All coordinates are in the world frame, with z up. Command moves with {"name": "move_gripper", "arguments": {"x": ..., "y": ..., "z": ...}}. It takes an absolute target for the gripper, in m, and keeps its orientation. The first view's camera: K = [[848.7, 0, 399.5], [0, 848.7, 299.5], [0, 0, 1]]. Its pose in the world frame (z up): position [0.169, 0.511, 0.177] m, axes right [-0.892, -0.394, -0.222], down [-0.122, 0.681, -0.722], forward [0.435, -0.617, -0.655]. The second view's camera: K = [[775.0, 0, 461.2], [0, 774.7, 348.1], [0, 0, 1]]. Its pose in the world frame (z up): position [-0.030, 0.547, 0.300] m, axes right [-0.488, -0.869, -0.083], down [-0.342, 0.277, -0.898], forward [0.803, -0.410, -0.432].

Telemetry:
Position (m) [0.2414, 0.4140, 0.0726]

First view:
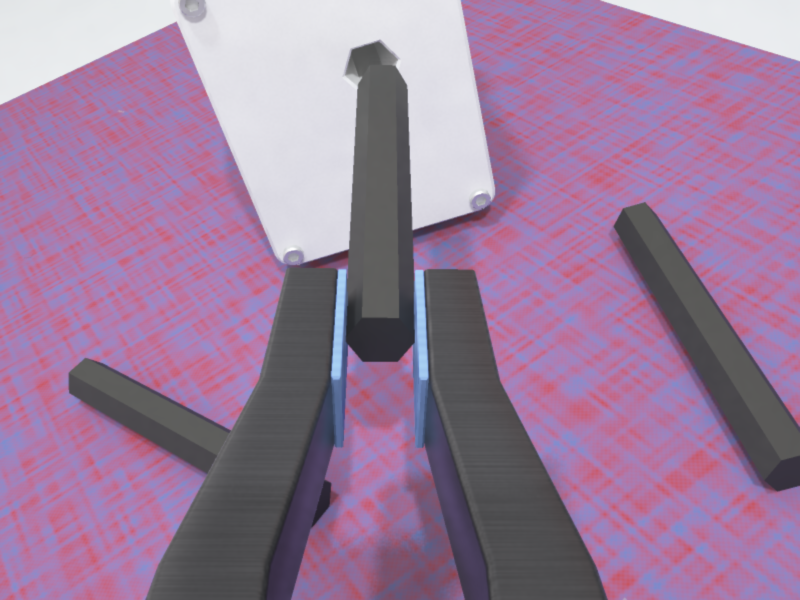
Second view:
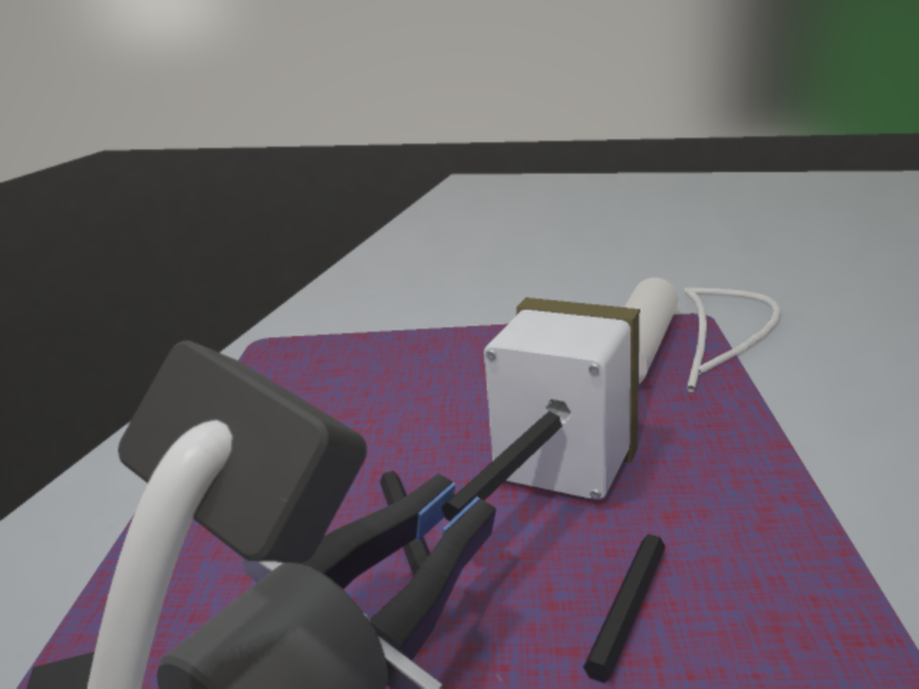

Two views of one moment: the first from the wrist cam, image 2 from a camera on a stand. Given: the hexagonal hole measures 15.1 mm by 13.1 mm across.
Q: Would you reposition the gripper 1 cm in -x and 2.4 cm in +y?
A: {"name": "move_gripper", "arguments": {"x": 0.2314, "y": 0.4380, "z": 0.0726}}

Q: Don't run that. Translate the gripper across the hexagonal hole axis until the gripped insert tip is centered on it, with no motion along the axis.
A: {"name": "move_gripper", "arguments": {"x": 0.2423, "y": 0.4146, "z": 0.0722}}
